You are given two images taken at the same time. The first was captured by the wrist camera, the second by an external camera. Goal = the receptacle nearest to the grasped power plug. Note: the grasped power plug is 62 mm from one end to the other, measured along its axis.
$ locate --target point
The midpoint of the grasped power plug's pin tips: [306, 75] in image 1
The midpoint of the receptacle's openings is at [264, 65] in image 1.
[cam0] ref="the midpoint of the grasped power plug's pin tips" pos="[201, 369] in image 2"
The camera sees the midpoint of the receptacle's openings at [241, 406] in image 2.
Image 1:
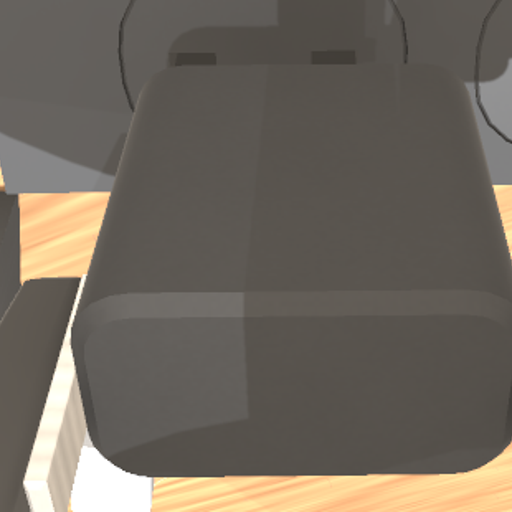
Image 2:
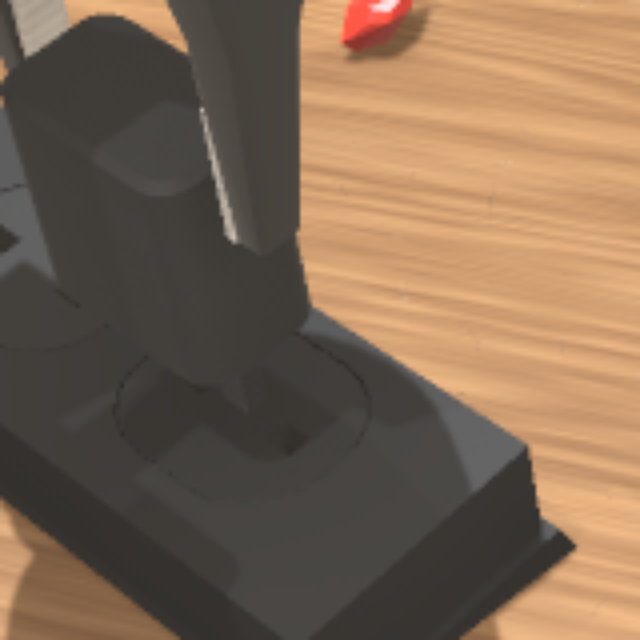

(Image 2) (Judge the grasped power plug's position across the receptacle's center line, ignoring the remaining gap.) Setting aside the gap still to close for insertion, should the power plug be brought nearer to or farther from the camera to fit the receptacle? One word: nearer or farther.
nearer
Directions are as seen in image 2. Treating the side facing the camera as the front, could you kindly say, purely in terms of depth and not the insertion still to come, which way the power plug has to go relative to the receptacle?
Toward the front
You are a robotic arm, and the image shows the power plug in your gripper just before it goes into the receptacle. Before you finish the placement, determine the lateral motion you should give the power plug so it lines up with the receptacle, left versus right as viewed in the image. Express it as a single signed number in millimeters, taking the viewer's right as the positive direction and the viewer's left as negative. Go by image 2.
+4.8 mm
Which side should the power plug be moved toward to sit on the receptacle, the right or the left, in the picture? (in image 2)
right
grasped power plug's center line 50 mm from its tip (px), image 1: [302, 310]
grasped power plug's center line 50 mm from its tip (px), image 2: [146, 153]
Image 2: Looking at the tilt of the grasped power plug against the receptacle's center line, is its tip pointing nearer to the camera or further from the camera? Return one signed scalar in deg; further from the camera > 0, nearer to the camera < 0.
+1
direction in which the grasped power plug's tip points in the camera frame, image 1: [-0.01, -0.54, 0.84]
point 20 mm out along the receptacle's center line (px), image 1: [259, 136]
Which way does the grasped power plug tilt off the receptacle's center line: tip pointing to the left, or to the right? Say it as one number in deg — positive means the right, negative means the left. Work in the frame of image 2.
-1
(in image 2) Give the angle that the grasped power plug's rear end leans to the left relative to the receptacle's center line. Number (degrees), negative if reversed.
-1
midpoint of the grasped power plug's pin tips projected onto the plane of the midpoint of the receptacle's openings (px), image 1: [306, 55]
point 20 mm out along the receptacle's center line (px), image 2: [219, 324]
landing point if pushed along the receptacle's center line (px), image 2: [208, 394]
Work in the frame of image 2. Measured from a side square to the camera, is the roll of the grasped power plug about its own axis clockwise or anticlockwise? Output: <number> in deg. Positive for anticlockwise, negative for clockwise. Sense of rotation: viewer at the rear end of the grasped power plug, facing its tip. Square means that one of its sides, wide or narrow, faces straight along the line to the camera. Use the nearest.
+31
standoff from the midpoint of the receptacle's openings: 6.2 mm
